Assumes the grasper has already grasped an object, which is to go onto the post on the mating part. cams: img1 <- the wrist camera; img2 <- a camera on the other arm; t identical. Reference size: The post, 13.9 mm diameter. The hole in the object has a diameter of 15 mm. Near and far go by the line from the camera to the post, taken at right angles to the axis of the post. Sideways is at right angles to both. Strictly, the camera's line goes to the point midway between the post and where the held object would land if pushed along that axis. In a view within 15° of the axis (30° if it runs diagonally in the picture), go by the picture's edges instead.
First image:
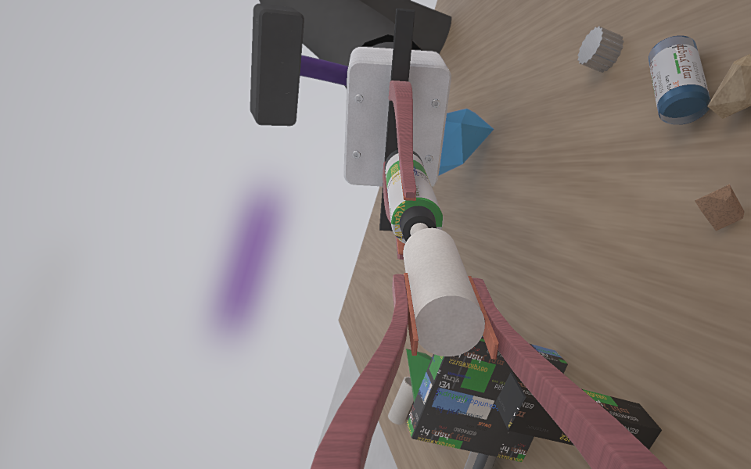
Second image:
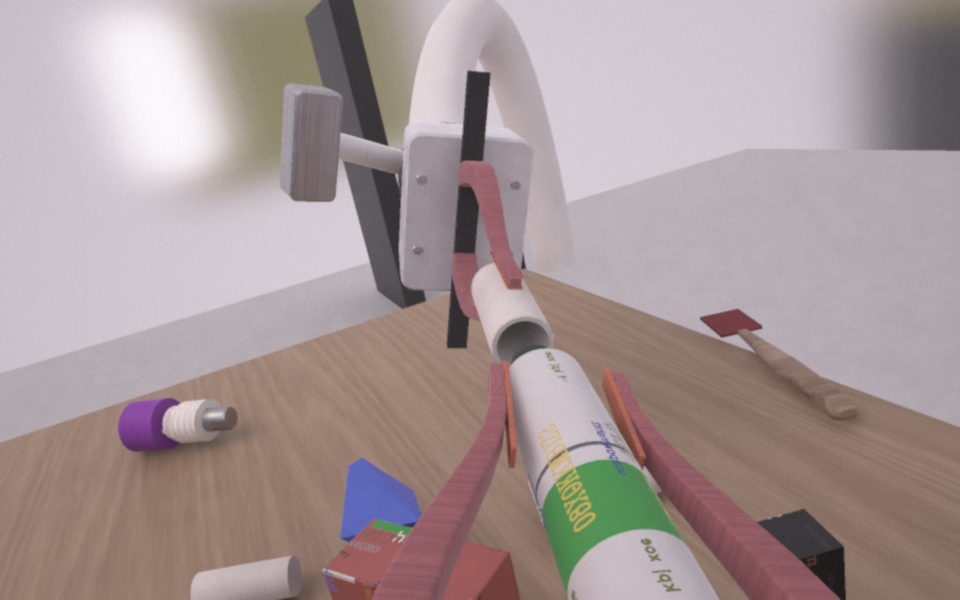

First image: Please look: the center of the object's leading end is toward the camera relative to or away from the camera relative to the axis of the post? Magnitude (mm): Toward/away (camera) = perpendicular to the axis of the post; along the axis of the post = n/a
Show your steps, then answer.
The first image: leading end at (429, 252), post at (421, 238)
The second image: leading end at (523, 345), post at (529, 356)
Let g be the gap along the axis, d the offset away from the first image's camera, and s the offset to the right in the first image
s ≈ 1.6 mm
In the first image it looks 5.4 mm out along the axis: 0.39 g + 0.92 d - 0.01 s = 5.4
In the second image it looks 3.4 mm out along the axis: 0.48 g - 0.64 d - 0.59 s = 3.4
Solving: g = 10.8 mm, d = 1.3 mm
Answer: away, 1.3 mm
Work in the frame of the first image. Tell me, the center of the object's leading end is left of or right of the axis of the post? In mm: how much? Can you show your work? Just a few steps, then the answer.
Leading end at (429, 252), post at (421, 238)
Gap along the axis ≈ 10.7 mm
Pushed straight on, it lands at (426, 240)
Its miss has a component of 4.4 px right
Scale that way ≈ 2.82 px/mm
Offset = 4.4 / 2.82 = 1.6 mm
Answer: right, 1.6 mm
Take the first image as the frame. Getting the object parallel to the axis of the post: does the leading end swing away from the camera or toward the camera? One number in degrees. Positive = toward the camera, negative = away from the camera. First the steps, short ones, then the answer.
Leading end at (429, 252)
30 mm back along its center line: (441, 295)
If it were straight, that would be at (441, 295)
The difference has a component of 0.1 px away from the camera
At about 3.1 px/mm, that's 0.1 / 3.1 = 0.0 mm
Its rear end leans asin(0.0 / 30) = 0° that way
Answer: 0
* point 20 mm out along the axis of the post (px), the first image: (427, 261)
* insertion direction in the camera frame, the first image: [-0.01, -0.37, 0.93]
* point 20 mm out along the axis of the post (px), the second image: (515, 326)
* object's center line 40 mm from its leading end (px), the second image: (500, 294)
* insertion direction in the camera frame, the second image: [0.13, 0.36, -0.92]
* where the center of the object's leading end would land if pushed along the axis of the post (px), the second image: (531, 363)
